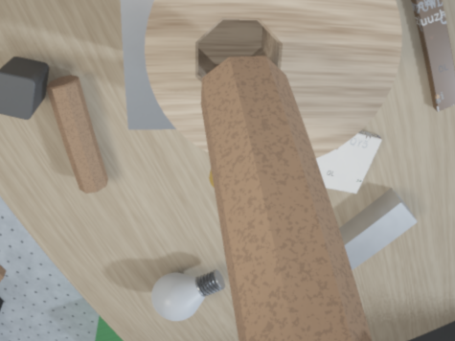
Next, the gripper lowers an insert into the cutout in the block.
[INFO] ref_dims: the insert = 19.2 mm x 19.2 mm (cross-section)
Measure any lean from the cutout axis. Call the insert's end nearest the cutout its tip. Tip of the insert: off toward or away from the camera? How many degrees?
Toward, 21.4°
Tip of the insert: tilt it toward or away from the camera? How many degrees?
Away, 21.4°
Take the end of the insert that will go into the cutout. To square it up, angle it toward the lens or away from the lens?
Away from the lens
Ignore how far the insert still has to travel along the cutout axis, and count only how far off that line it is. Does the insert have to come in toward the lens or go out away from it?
in
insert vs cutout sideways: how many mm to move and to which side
1.1 mm, right
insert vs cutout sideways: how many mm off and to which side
1.1 mm, left
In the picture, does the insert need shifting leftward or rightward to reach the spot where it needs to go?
It needs shifting rightward.
